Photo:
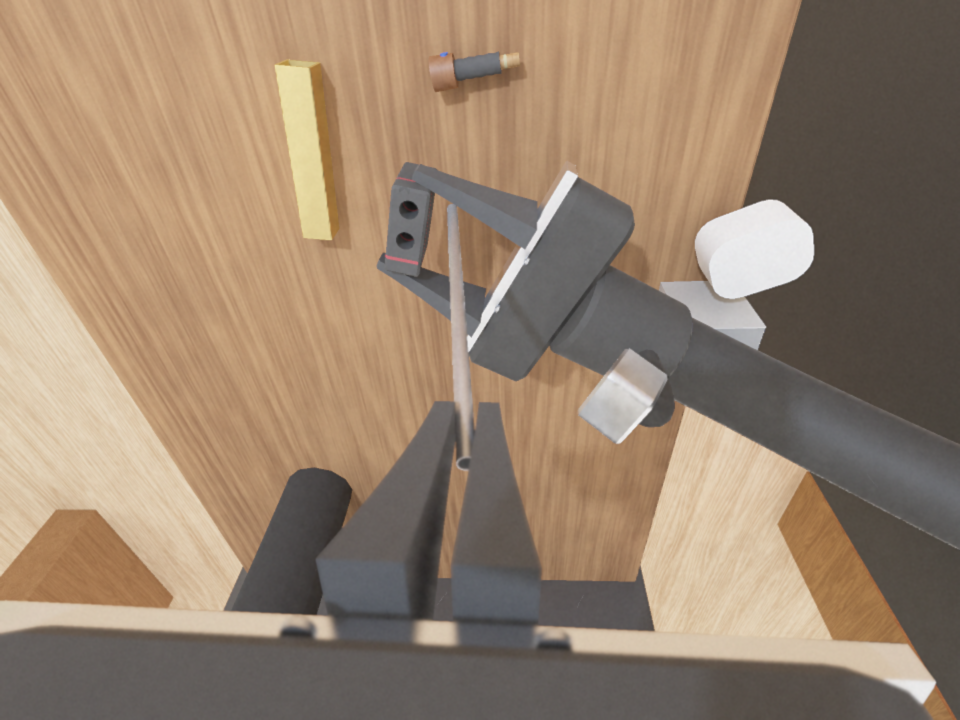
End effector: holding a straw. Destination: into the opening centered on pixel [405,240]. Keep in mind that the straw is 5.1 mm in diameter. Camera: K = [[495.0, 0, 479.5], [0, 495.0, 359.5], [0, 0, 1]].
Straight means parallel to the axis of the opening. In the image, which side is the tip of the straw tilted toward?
Left

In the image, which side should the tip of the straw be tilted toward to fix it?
Right

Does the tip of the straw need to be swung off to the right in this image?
Yes.

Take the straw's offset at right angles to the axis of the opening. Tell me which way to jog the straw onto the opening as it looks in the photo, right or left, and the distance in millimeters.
Left, 17.9 millimeters

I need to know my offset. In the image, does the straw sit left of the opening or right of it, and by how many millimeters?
Right of it, 17.9 mm

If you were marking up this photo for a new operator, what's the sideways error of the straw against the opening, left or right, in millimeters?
Right, 17.9 mm

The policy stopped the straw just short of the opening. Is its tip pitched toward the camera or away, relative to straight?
Its tip is pitched away from the camera.

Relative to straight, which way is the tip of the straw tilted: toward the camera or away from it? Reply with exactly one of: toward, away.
away

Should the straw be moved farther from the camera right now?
Yes

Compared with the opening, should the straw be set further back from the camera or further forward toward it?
Further back
